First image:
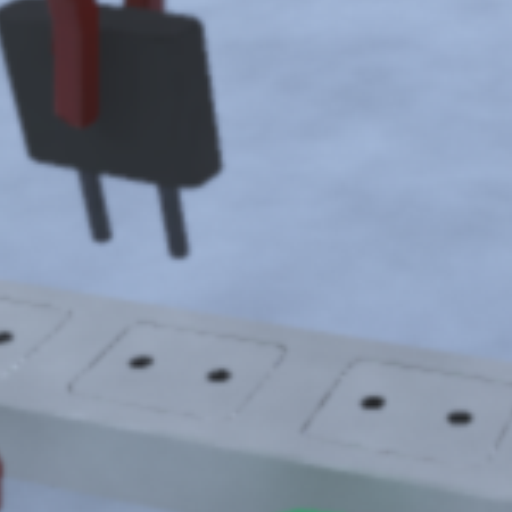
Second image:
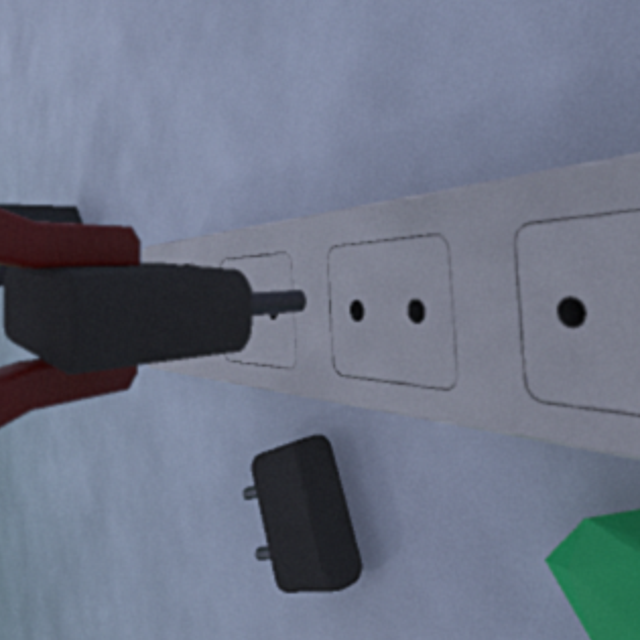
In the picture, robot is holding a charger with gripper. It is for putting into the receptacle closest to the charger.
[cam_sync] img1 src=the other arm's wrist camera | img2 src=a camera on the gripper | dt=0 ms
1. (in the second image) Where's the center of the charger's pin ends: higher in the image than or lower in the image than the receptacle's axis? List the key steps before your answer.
Tip at (273, 296), receptacle at (385, 311)
Gap along the axis ≈ 24.5 mm
Pushed straight in, it lands at (363, 289)
Its miss has a component of 23.3 px toward the top of the picture
Scale that way ≈ 4.42 px/mm
Offset = 23.3 / 4.42 = 5.3 mm
Answer: Higher

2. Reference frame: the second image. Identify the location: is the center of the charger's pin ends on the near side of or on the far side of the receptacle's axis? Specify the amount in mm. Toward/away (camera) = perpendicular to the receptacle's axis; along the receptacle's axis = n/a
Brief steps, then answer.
The second image: tip at (273, 296), receptacle at (385, 311)
The first image: tip at (140, 247), receptacle at (179, 369)
Let g be the gap along the axis, d the offset away from the second image's camera, and s the offset downward in the second image
s ≈ -5.3 mm
In the second image it looks 22.2 mm out along the axis: 0.72 g + 0.69 d + 0.02 s = 22.2
In the first image it looks -3.0 mm across the axis (right is positive): -0.86 d - 0.5 s = -3.0
Solving: g = 24.7 mm, d = 6.6 mm
Answer: Far side, 6.6 mm

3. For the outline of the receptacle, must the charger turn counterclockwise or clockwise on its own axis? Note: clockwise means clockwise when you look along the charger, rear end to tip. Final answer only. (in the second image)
Counterclockwise

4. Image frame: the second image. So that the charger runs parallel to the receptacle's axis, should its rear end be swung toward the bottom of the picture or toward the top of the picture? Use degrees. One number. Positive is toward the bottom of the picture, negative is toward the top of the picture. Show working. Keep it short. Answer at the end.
Tip at (273, 296)
30 mm back along its center line: (126, 306)
If it were straight, that would be at (125, 308)
The difference has a component of 1.8 px toward the top of the picture
At about 5.85 px/mm, that's 1.8 / 5.85 = 0.3 mm
Its rear end leans asin(0.3 / 30) = 1° that way, so its tip points toward the bottom of the picture
Answer: +1

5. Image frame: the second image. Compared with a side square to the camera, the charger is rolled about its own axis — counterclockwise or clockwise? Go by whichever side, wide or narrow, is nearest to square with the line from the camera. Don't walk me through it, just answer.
Clockwise
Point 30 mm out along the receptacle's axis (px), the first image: (153, 237)
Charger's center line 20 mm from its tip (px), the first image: (122, 150)
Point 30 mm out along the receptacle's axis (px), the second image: (270, 324)
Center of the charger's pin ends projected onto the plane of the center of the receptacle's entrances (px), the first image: (162, 352)
